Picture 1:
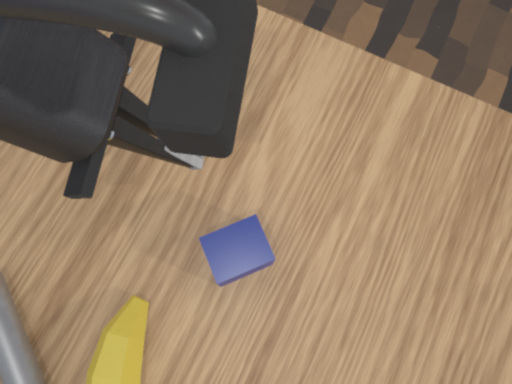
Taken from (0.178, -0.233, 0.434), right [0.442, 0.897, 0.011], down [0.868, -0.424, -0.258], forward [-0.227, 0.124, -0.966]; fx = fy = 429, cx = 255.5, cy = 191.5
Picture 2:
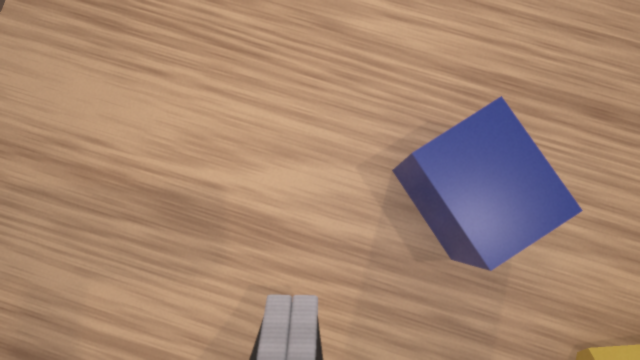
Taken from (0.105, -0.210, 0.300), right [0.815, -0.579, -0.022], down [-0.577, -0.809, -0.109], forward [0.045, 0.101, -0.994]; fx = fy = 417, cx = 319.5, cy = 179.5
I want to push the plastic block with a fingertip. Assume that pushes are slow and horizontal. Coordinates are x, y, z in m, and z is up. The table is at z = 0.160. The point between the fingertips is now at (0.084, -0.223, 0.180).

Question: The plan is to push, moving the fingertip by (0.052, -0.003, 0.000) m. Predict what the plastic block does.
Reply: It slides along with almost no turn.

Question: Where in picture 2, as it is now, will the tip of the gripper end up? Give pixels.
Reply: (448, 204)

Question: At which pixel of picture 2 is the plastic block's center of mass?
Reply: (473, 187)

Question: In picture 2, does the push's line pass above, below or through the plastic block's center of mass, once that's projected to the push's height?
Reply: Through it

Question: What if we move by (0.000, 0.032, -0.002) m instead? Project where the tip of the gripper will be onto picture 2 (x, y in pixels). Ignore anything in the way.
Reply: (231, 212)
